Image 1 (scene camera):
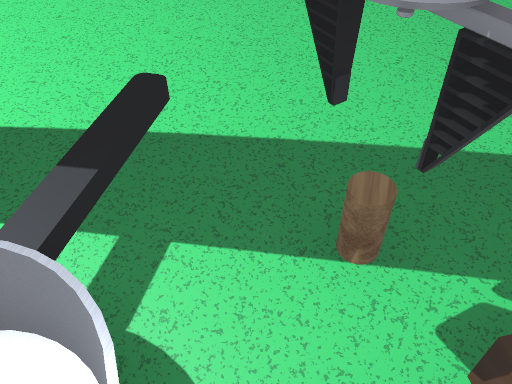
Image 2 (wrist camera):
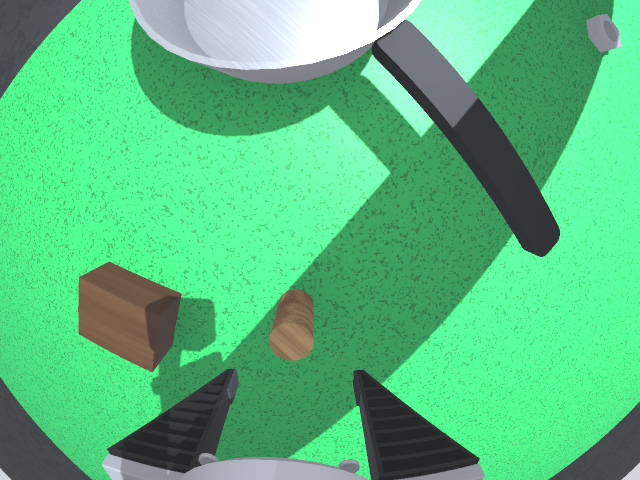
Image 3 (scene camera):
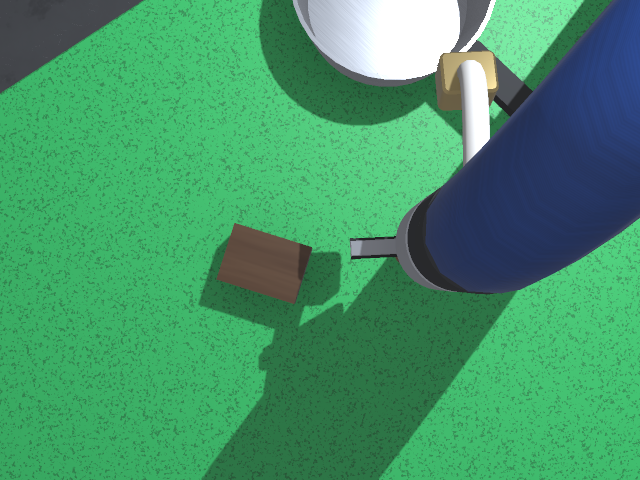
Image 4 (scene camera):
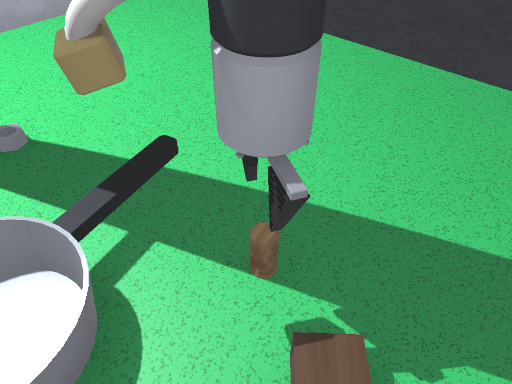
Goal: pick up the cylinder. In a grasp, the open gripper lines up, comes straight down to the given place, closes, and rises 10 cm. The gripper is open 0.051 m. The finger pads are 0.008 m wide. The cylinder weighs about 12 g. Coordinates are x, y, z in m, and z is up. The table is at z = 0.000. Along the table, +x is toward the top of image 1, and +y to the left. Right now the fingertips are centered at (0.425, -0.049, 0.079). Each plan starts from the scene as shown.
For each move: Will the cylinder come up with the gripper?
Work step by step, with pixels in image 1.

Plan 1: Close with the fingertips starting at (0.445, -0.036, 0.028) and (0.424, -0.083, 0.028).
Open fingertips: (330, 183) and (425, 210)
Their height above the table: 0.028 m
Way in: clear.
The fingers overlap it by 0.019 m from their tips.
They only catch its edge, so the first finger pushes it aside.
Answer: No.

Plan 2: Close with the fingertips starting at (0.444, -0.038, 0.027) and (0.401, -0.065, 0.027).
Open fingertips: (333, 185) and (401, 247)
Their height above the table: 0.027 m
Way in: clear.
The fingers overlap it by 0.020 m from their tips.
Width at the pads: 0.023 m
Once gripped, the pads press on it head-on.
Weight: about 12 g
Center of mass: (364, 219), 0.000 m horizontally from the middle of where it's gripped
The pads can hold that.
Answer: Yes.

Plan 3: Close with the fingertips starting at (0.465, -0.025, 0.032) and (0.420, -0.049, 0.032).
Open fingertips: (308, 155) and (363, 212)
Their height above the table: 0.032 m
Way in: a finger hits the cylinder at (361, 195).
Answer: No.
